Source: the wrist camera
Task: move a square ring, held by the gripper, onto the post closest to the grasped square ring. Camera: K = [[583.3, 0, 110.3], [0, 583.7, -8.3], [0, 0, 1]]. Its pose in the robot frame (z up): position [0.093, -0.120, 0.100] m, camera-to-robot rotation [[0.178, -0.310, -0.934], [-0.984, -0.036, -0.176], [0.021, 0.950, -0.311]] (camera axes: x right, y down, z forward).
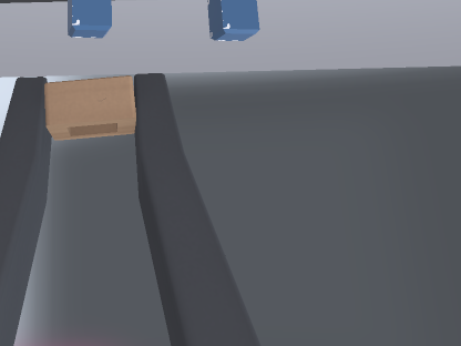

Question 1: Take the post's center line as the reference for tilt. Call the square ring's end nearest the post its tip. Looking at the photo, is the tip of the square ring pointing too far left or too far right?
It's pointing too far left.
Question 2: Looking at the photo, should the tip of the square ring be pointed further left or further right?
It should be pointed further right.
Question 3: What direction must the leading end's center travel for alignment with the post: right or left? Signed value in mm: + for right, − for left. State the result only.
0
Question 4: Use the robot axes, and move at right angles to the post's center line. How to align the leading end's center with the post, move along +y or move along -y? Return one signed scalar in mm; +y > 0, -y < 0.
+1
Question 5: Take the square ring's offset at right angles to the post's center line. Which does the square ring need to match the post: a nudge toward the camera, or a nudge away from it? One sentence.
It needs a nudge toward the camera.
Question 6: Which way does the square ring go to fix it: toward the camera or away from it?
Toward the camera, 7 mm.
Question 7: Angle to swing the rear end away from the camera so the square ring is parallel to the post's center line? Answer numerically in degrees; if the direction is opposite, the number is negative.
+6
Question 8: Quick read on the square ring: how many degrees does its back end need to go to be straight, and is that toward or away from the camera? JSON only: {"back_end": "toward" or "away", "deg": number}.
{"back_end": "away", "deg": 6}
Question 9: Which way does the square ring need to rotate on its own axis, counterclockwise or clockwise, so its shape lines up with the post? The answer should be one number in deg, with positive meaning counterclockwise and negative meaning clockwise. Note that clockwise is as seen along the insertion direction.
-11
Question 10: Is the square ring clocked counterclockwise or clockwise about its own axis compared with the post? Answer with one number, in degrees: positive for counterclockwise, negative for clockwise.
+11
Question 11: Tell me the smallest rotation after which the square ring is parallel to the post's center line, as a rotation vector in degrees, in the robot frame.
[-3, -6, 0]
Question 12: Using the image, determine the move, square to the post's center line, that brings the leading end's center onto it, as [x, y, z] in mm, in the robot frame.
[6.5, 1.0, 0.0]
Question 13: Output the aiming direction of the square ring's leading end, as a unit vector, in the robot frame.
[-0.11, 0.05, -0.99]
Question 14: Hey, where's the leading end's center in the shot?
(90, 89)
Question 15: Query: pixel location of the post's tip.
(89, 34)
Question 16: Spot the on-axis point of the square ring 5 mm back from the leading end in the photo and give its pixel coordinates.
(91, 111)
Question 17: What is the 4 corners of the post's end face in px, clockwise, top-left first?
(75, 29), (107, 30), (102, 38), (71, 37)
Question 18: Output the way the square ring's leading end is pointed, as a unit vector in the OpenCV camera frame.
[-0.08, -0.91, 0.40]
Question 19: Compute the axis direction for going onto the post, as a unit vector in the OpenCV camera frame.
[-0.02, -0.95, 0.31]
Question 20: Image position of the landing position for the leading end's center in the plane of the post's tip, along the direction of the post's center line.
(89, 40)
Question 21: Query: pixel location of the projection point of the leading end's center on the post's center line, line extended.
(89, 84)
